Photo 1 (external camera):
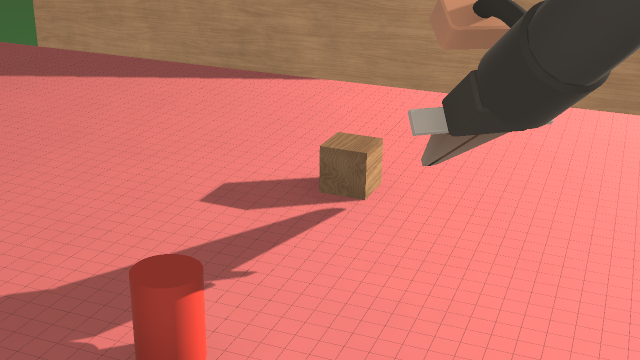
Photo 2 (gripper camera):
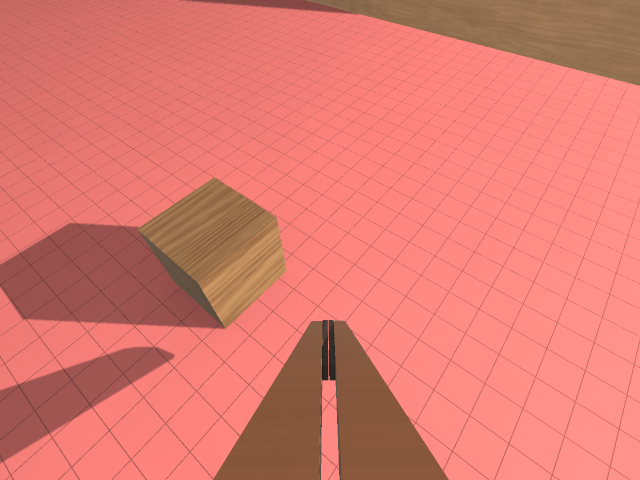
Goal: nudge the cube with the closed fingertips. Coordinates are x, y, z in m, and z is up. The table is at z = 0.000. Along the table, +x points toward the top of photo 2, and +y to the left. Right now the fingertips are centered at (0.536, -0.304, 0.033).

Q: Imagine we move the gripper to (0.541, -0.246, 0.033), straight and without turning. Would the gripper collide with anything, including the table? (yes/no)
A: no

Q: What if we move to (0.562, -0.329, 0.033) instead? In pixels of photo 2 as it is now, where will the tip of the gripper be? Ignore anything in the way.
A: (391, 263)

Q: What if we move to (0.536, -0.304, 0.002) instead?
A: (328, 357)

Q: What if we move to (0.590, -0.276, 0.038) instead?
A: (263, 206)

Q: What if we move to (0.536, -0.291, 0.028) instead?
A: (294, 333)

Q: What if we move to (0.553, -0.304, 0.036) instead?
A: (327, 280)
